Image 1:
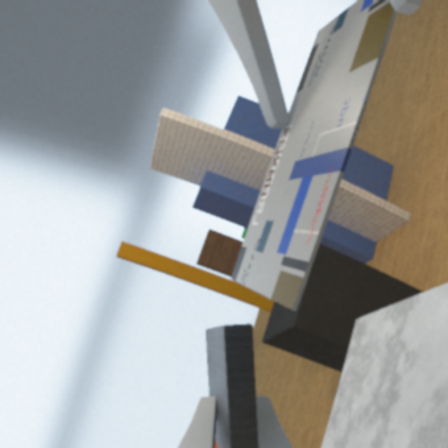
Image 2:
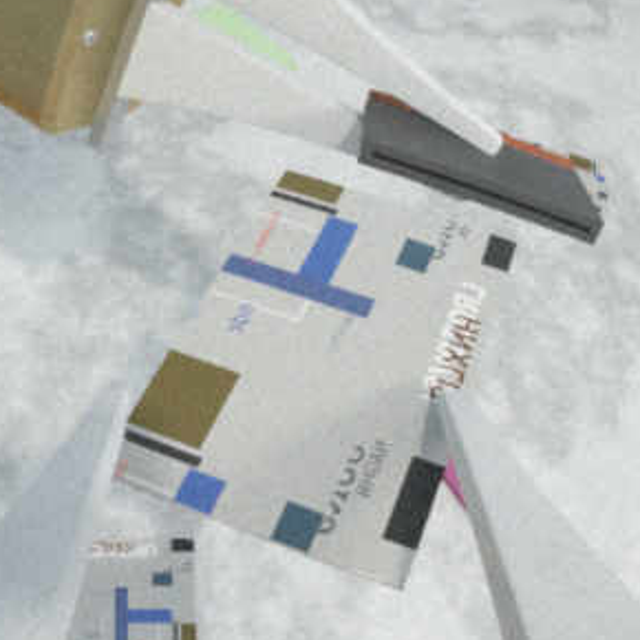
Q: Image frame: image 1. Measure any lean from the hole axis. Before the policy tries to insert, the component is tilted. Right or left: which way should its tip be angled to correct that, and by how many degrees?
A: Right, 21 degrees
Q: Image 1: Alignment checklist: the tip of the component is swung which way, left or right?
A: left
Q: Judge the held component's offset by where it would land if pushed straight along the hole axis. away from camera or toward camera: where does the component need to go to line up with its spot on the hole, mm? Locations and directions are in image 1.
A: away from camera, 17.4 mm
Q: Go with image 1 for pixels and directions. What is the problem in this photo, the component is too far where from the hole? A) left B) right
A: B
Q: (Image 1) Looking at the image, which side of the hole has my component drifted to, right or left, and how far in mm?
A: Right, 9.2 mm
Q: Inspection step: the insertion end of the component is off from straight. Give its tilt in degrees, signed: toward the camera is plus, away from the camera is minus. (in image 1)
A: -8°
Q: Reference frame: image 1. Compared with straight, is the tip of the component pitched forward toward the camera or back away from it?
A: The tip is pitched back away from the camera.
